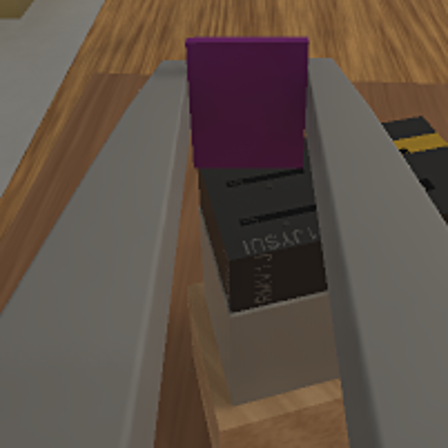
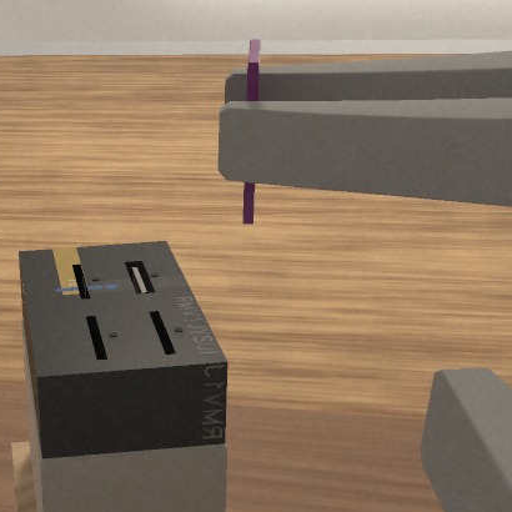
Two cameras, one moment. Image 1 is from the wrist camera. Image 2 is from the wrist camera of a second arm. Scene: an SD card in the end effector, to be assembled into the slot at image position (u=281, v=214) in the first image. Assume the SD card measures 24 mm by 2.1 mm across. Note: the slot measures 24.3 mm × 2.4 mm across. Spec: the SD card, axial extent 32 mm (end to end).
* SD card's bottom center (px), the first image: (248, 165)
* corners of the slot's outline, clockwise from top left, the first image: (238, 220), (321, 203), (324, 209), (240, 226)
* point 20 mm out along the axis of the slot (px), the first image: (283, 159)
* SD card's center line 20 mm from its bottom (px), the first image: (247, 90)
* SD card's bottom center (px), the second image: (249, 205)
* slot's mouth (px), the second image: (161, 331)
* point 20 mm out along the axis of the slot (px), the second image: (161, 252)
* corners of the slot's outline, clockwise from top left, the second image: (148, 311), (158, 310), (176, 353), (165, 354)
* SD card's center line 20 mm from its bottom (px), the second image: (252, 110)
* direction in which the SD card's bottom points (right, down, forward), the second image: [0.05, 0.89, 0.46]
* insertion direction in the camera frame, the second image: [0.04, 0.89, 0.46]
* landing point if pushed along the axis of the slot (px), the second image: (243, 352)
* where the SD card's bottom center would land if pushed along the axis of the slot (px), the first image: (249, 271)

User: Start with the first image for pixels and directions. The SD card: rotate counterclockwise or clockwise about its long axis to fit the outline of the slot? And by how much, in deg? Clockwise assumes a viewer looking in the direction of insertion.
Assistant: 15 degrees counterclockwise

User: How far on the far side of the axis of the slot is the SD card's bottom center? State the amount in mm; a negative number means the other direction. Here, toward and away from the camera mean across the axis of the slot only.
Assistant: -20

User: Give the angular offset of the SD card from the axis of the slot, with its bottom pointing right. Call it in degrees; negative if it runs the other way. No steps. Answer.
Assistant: 0

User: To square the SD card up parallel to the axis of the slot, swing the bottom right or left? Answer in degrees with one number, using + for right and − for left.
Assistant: 0

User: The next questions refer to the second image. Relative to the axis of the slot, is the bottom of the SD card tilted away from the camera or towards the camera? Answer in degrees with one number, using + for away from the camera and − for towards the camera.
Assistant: 0
